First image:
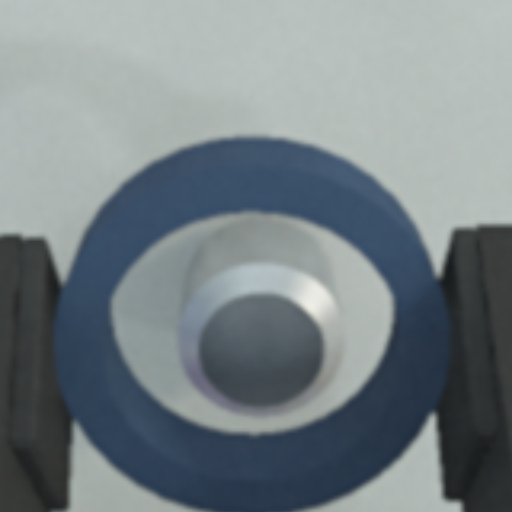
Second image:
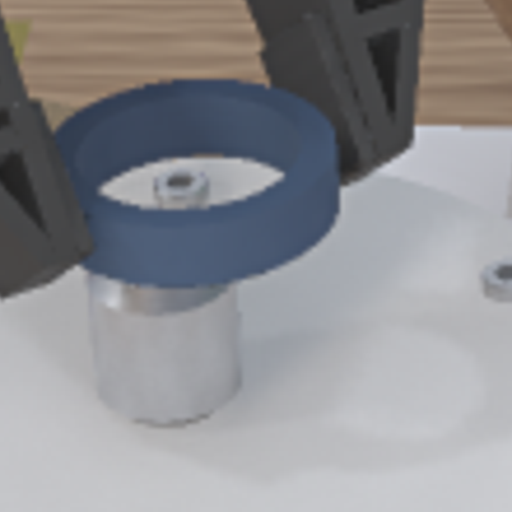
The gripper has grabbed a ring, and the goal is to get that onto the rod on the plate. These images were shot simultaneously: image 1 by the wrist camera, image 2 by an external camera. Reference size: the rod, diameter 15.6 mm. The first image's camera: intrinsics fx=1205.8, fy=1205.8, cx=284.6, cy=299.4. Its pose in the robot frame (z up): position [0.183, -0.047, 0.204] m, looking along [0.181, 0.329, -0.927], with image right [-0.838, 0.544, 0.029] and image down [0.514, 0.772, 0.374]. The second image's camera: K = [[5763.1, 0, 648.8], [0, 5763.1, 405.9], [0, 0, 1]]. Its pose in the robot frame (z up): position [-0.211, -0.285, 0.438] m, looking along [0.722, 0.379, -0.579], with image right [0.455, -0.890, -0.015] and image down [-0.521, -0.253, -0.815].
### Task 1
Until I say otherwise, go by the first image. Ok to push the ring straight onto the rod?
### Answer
No. Swing the ring's tail end 3 degrees toward the viewer, pivoting on its leading end. Shift the ring 7.9 mm away from the viewer. Then guide it straight on.
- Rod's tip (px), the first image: (261, 351)
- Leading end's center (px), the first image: (252, 312)
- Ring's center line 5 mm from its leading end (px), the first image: (252, 340)
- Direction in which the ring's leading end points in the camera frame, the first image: [-0.02, -0.42, 0.91]
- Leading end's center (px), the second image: (194, 212)
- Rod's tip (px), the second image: (159, 257)
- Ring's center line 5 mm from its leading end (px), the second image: (190, 170)
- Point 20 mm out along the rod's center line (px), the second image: (146, 94)
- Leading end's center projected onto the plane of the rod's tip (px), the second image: (199, 291)
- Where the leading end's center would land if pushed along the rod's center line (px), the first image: (252, 270)
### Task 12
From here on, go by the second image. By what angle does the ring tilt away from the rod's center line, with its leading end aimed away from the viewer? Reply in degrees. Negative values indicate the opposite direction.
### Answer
-3
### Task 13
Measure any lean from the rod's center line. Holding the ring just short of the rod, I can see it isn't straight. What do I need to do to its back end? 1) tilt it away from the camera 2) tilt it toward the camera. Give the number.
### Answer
2
